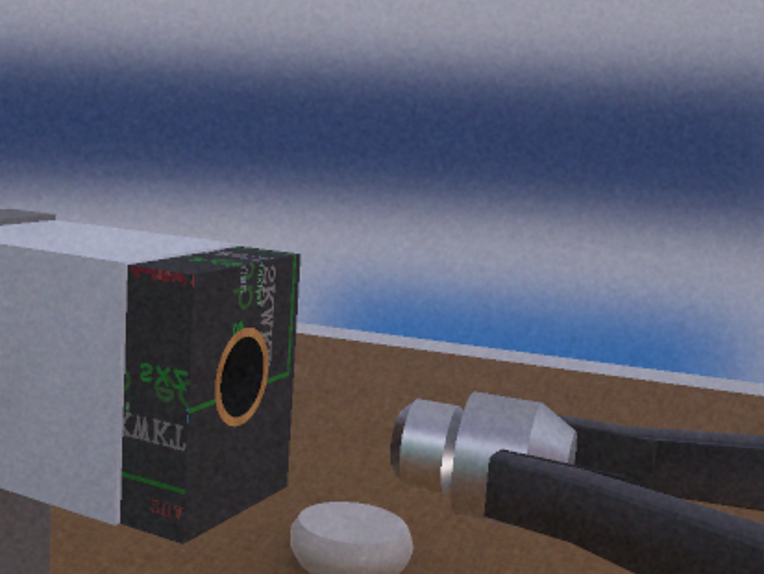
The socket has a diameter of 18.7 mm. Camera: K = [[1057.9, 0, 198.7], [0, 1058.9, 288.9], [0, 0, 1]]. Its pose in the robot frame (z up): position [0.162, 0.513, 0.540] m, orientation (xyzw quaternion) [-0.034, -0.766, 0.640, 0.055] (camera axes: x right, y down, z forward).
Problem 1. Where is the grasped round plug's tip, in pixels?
[398, 439]

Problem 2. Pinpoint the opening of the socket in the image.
[242, 376]

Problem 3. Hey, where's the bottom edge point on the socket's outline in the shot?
[234, 417]

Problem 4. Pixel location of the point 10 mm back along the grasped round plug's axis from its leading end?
[446, 448]

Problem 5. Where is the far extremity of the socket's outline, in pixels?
[262, 381]

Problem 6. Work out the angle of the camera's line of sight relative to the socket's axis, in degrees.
60

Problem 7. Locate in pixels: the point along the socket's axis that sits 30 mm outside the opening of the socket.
[362, 401]

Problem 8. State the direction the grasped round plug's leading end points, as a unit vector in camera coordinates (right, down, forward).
[-0.90, -0.13, 0.42]

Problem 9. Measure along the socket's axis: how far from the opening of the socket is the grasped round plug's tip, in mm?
38.7 mm

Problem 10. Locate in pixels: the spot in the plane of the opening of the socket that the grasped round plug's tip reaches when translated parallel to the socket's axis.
[242, 404]

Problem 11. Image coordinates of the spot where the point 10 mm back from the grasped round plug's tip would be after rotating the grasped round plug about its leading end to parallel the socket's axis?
[444, 450]

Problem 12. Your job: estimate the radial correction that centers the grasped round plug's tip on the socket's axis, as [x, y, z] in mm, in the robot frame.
[0.2, 0.2, 6.5]

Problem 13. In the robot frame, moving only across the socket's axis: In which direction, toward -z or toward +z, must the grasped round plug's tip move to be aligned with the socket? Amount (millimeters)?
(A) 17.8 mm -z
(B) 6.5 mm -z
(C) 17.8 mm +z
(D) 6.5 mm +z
D

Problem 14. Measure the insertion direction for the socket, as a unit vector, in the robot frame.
[0.75, -0.66, 0.00]

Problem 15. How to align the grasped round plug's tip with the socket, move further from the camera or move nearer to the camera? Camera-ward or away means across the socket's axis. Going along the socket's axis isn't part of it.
Nearer

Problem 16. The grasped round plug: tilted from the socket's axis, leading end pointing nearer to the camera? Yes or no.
Yes

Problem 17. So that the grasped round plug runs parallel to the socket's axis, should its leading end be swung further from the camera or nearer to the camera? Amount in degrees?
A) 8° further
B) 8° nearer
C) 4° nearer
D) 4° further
A
